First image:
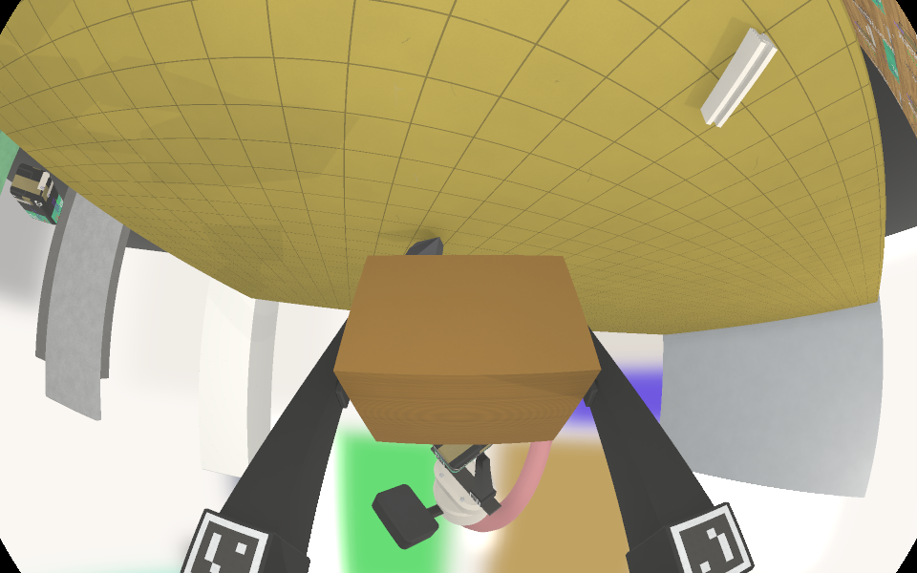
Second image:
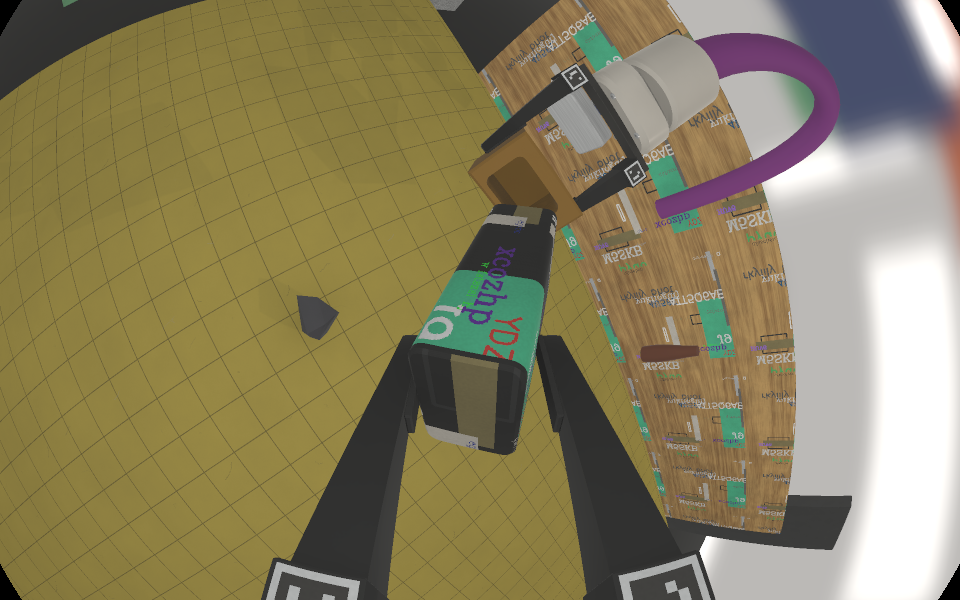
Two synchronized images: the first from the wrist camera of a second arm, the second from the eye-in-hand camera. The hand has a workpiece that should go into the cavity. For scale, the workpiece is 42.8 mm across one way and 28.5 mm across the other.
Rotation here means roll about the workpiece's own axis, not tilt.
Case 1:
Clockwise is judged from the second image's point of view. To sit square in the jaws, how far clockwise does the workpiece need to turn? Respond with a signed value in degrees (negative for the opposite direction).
1
